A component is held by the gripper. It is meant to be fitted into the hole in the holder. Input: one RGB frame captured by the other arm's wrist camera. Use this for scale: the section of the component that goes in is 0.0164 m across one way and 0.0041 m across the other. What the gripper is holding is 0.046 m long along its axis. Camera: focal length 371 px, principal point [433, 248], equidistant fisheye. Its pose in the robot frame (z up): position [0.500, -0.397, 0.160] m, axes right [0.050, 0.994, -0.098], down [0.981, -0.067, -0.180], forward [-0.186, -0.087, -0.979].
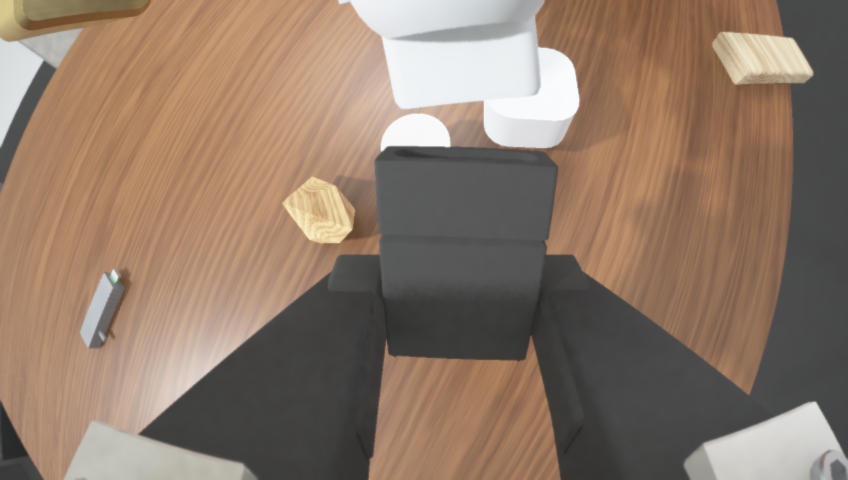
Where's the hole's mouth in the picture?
[466, 154]
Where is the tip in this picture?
[467, 98]
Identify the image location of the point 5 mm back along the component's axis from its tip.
[461, 54]
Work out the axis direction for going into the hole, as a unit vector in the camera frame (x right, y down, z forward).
[-0.01, 0.89, 0.46]
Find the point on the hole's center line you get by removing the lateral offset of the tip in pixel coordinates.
[468, 97]
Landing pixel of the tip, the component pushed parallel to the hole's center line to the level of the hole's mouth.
[465, 157]
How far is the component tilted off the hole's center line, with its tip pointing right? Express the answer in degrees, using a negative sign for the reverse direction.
9
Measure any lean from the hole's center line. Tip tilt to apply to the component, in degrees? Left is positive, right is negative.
+9°
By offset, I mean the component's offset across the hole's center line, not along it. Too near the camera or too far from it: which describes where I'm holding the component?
Too near the camera.
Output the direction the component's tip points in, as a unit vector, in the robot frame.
[0.71, 0.06, -0.70]
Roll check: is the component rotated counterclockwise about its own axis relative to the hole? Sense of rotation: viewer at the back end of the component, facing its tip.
No
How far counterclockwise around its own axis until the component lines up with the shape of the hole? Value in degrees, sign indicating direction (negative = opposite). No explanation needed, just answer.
7
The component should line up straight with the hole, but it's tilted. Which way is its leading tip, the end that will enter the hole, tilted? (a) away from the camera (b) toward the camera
a
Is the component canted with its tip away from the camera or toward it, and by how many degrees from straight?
Tip away from the camera, 7°
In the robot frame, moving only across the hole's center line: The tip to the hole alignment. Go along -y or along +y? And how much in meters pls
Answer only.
0.0001 m +y
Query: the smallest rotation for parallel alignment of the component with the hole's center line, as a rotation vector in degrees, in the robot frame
[-6, -6, -7]
